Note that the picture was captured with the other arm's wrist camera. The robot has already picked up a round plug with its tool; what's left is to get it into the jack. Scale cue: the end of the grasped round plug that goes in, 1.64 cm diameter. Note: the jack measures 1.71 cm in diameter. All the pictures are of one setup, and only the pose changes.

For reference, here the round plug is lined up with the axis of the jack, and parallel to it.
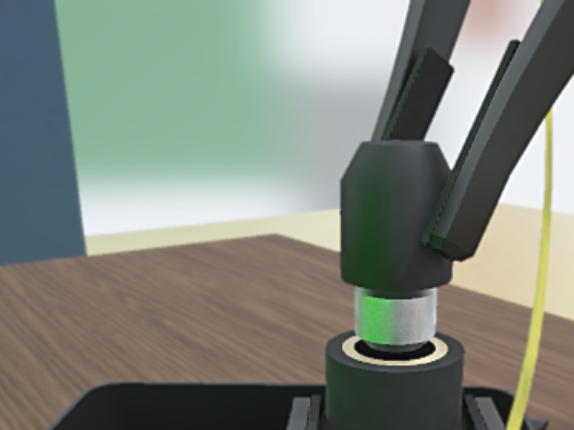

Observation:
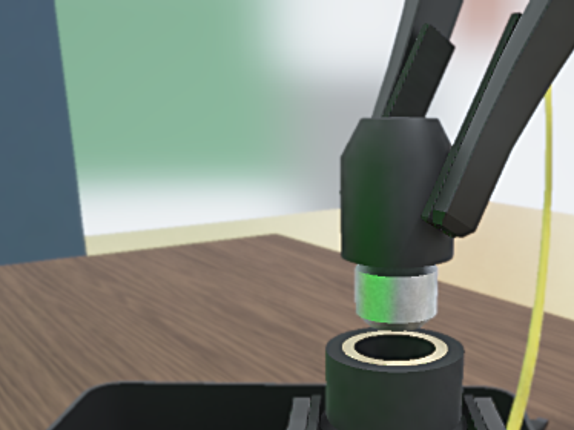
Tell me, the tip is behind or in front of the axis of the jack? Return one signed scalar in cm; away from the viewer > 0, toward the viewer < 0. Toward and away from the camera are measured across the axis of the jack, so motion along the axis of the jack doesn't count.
0.01
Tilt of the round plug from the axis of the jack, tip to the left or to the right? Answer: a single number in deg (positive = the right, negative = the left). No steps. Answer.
0
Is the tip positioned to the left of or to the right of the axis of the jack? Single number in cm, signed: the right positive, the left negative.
0.01
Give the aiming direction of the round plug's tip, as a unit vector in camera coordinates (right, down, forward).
[0.00, 0.94, 0.35]

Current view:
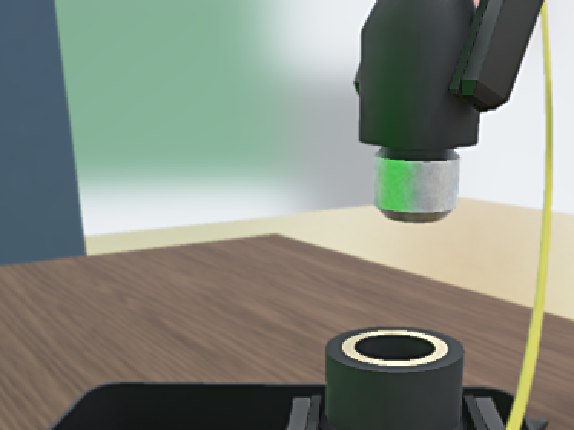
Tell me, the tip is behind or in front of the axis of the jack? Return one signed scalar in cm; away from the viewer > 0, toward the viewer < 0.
0.07
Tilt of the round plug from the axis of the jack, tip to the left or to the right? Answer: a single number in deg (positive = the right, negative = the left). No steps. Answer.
-1
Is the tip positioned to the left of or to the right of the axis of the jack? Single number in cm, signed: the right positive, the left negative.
0.33
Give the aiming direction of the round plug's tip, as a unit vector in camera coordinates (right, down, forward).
[-0.02, 0.92, 0.40]

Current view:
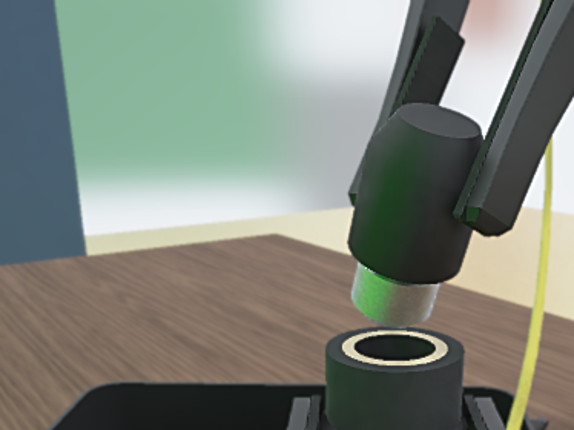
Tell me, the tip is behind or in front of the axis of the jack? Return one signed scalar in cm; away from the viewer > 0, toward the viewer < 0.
-0.10
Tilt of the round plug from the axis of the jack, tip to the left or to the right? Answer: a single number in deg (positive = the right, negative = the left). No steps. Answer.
-12
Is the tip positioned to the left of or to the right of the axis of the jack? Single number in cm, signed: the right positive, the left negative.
-0.14
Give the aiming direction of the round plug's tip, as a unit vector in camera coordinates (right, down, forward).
[-0.19, 0.76, 0.62]

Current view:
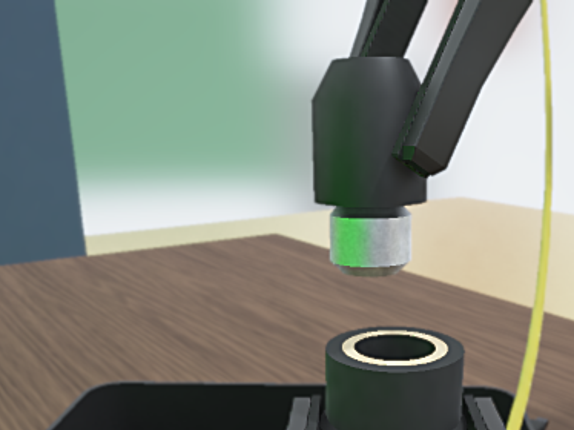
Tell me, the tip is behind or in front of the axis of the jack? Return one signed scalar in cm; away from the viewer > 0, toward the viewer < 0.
0.27
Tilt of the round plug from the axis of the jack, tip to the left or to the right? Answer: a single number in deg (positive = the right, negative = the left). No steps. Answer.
1
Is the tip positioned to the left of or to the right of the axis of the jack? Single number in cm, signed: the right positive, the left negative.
-0.52
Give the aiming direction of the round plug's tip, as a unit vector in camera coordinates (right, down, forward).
[0.01, 0.95, 0.32]

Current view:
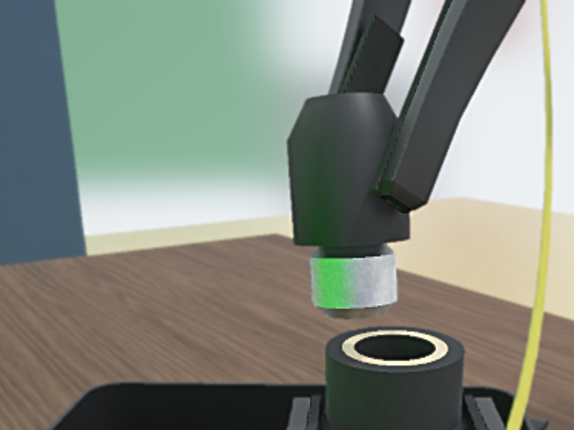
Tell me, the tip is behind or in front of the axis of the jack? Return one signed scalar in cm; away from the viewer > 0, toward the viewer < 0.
-0.62
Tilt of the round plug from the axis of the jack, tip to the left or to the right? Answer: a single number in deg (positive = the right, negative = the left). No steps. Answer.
3
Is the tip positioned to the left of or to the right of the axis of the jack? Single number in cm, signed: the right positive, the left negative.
-0.80
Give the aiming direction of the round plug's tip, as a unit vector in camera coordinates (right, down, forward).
[0.05, 0.97, 0.25]

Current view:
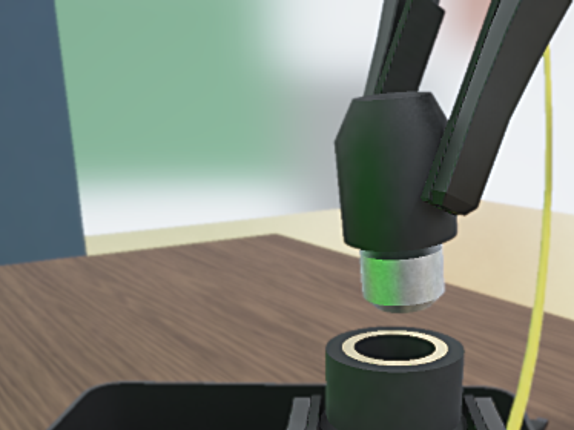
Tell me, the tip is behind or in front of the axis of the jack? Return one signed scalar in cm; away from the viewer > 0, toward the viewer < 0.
0.03
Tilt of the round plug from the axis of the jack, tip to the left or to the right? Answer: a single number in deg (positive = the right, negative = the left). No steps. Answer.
5
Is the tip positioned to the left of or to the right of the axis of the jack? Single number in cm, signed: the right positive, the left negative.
0.17
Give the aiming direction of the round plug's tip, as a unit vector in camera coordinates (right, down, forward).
[0.08, 0.91, 0.42]

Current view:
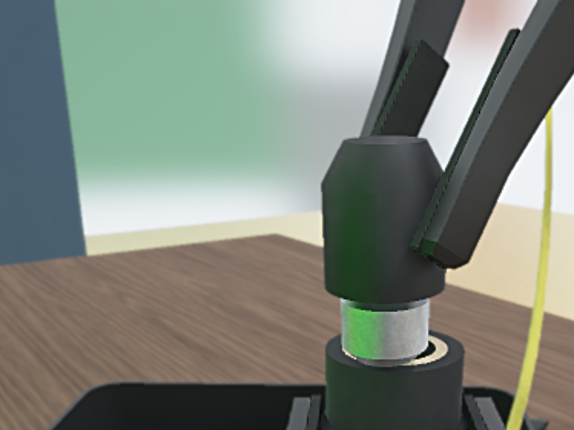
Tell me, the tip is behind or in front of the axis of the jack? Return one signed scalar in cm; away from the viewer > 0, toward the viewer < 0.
-1.11
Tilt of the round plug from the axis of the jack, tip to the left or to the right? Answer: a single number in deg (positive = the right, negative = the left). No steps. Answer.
1
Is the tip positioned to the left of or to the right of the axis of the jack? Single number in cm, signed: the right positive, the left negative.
-0.20
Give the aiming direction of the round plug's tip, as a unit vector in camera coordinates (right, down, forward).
[0.01, 0.92, 0.39]
